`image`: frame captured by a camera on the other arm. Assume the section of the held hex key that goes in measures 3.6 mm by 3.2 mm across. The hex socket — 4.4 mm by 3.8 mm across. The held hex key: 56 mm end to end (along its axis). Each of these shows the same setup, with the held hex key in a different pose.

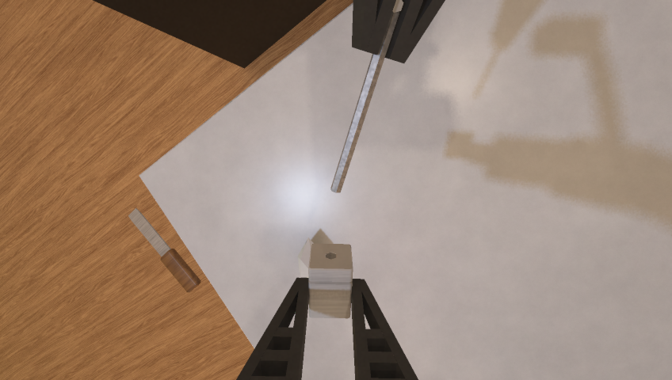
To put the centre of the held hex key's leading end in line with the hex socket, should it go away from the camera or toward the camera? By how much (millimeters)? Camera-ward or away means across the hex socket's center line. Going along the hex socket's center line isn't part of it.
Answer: 6.1 mm away
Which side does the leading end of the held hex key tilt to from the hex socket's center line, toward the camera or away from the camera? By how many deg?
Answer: 1 degree away
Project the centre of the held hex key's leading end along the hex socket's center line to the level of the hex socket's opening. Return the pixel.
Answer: [333, 265]

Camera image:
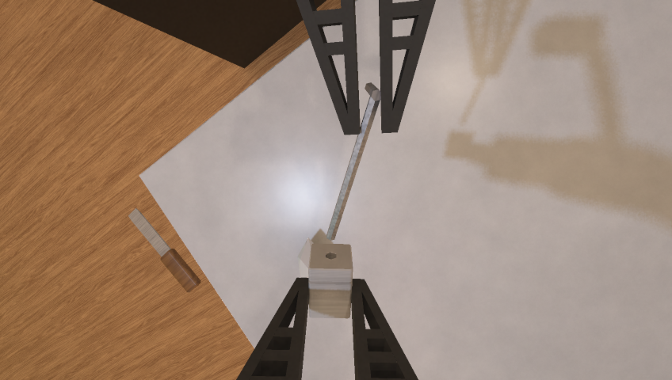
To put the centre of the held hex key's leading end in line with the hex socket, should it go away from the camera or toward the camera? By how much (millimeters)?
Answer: 2.4 mm toward
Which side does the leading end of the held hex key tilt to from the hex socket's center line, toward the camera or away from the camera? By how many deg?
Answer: 0 degrees
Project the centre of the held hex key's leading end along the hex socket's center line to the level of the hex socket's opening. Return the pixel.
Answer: [329, 251]
